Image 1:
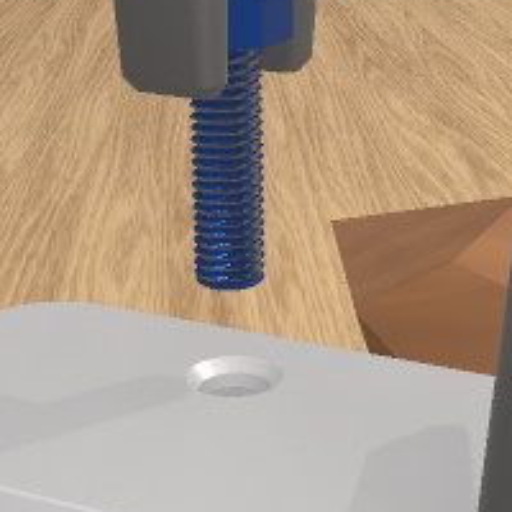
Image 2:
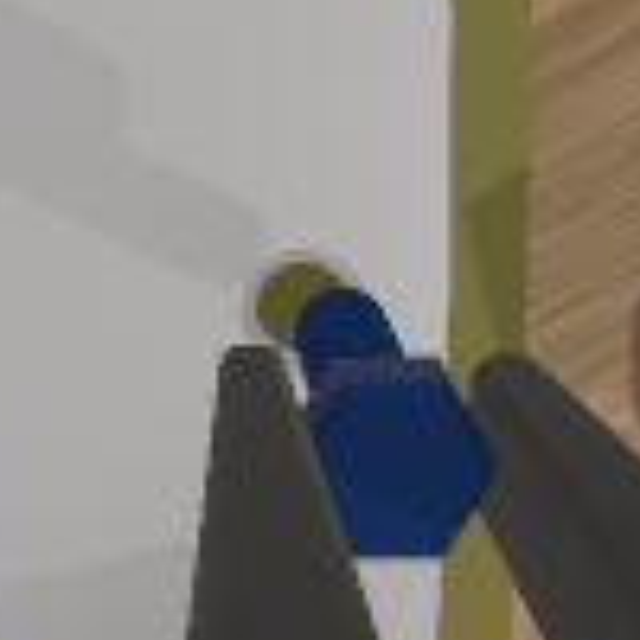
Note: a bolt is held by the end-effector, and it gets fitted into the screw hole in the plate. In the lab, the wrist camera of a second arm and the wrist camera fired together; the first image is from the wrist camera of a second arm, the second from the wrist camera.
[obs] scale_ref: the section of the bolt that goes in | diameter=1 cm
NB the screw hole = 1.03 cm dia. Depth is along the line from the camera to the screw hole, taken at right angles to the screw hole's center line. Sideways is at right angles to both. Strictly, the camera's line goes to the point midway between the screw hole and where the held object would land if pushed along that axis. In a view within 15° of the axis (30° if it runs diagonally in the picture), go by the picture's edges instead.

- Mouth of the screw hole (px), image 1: (234, 375)
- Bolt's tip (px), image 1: (230, 279)
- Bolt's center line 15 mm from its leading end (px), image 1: (227, 177)
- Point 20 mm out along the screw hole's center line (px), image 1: (233, 243)
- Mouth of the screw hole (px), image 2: (304, 312)
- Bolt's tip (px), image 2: (340, 331)
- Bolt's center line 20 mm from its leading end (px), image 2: (363, 392)
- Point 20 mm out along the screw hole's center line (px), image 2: (327, 366)
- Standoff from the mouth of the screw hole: 13.8 mm
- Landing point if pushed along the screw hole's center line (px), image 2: (323, 296)
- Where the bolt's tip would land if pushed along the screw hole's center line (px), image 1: (231, 368)

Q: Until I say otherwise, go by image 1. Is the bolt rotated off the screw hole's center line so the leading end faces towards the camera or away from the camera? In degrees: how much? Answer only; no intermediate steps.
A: 1.2 deg away

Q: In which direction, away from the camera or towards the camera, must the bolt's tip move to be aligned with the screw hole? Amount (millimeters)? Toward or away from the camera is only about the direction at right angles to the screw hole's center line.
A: 2.6 mm towards

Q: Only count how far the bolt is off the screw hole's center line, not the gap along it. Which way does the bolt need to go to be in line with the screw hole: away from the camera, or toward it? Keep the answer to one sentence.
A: It needs to go toward the camera.
